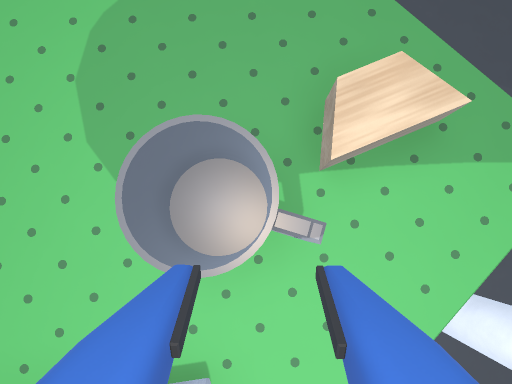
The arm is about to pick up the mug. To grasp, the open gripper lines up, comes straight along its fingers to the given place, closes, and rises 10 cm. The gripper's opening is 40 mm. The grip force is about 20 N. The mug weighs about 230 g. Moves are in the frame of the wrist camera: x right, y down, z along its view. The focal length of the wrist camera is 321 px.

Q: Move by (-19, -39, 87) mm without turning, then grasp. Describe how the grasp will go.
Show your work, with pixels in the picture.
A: Open fingertips: (195, 173) and (259, 173)
Their height above the table: 55 mm
Way in: a finger hits the mug at (270, 207).
Answer: A finger hits the mug on the way in.

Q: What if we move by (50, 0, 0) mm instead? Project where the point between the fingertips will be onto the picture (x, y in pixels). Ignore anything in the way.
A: (401, 270)

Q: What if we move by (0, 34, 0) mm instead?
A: (258, 369)
